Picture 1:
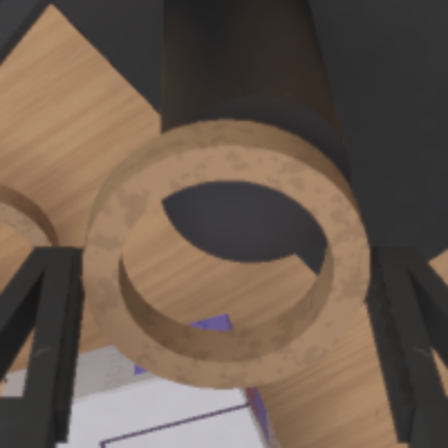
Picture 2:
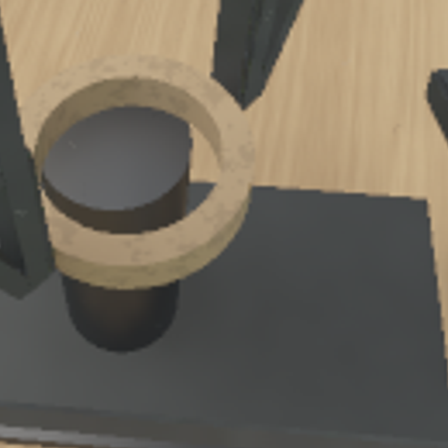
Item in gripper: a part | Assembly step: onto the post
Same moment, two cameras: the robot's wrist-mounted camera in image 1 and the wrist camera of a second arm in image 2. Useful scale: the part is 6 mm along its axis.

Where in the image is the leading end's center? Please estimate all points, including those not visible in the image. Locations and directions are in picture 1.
(223, 245)
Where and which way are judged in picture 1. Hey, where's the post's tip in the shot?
(254, 183)
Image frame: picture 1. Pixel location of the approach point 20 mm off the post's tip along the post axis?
(266, 291)
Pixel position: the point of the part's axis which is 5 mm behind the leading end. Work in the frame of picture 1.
(225, 269)
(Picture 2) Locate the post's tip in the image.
(114, 140)
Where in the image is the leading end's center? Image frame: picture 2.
(130, 177)
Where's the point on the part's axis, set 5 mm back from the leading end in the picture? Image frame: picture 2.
(128, 156)
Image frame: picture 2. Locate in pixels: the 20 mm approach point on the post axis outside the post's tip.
(109, 45)
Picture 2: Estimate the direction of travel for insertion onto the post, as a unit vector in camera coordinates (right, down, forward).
[0.00, 0.57, 0.82]
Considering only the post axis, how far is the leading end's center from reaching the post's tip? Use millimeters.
2.2 mm
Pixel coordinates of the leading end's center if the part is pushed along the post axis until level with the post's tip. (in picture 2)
(130, 186)
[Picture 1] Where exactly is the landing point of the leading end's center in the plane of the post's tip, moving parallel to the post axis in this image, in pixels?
(223, 234)
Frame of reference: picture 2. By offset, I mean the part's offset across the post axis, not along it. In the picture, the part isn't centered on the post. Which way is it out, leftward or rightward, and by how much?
Rightward, 1.9 mm
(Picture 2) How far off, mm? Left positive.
-1.9 mm
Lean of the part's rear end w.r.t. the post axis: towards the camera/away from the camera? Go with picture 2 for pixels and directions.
Away
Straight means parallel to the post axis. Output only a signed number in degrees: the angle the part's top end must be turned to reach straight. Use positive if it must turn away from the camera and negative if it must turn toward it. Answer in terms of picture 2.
-2
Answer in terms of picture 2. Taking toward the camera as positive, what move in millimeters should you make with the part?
-7.0 mm
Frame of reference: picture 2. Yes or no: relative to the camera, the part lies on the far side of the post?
No
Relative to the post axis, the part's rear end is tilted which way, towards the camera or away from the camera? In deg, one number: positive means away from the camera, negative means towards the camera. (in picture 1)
-2
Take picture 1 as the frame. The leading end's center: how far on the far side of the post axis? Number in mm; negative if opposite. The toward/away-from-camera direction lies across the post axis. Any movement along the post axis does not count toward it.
6.2
